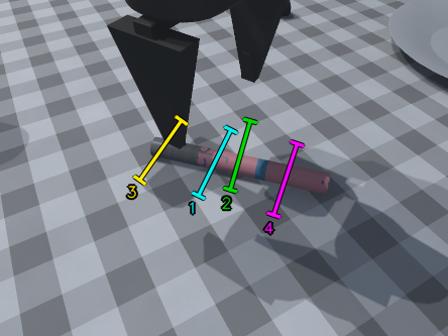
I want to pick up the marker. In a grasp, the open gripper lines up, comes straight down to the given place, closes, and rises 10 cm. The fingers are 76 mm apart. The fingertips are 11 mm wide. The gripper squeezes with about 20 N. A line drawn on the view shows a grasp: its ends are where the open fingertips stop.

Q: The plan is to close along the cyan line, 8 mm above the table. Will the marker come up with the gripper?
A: Yes
